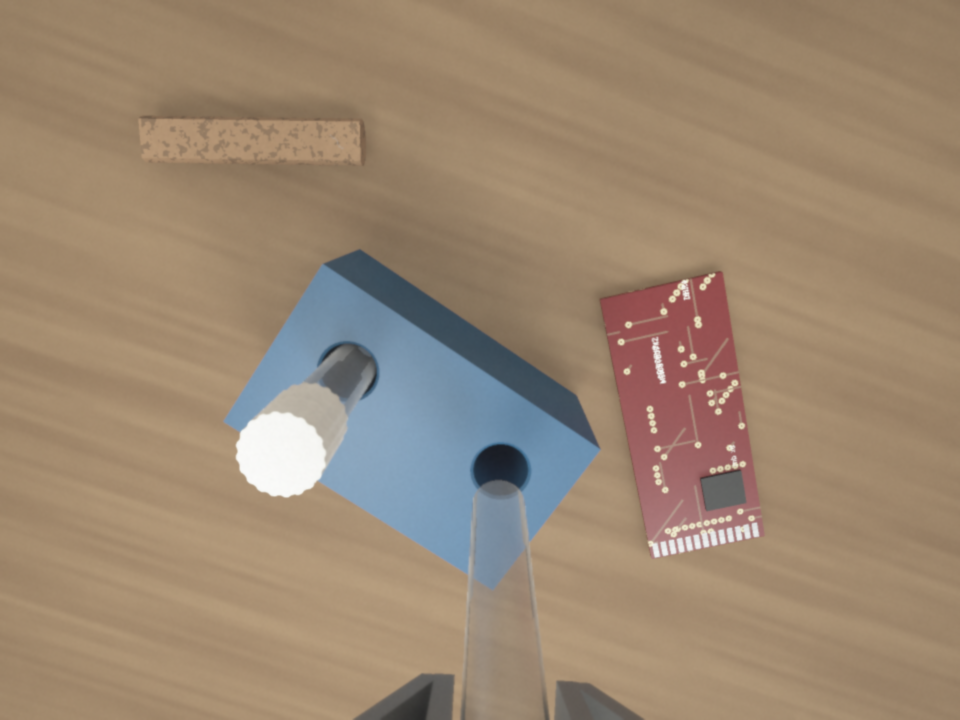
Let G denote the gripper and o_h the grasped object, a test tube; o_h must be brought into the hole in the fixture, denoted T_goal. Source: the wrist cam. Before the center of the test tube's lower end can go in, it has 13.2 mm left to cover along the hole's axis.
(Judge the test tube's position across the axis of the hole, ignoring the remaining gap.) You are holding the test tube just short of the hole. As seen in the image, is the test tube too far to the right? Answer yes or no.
No
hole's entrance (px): [500, 471]
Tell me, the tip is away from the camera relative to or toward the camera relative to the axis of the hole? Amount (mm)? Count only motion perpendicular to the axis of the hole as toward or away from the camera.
away, 0.3 mm
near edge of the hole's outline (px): [499, 444]
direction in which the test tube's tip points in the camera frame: [0.01, -0.22, 0.97]
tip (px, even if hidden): [498, 502]
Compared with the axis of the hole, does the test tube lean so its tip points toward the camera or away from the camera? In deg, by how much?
0.0 degrees
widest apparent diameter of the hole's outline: 55 px
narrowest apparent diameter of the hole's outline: 52 px
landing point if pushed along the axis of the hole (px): [497, 472]
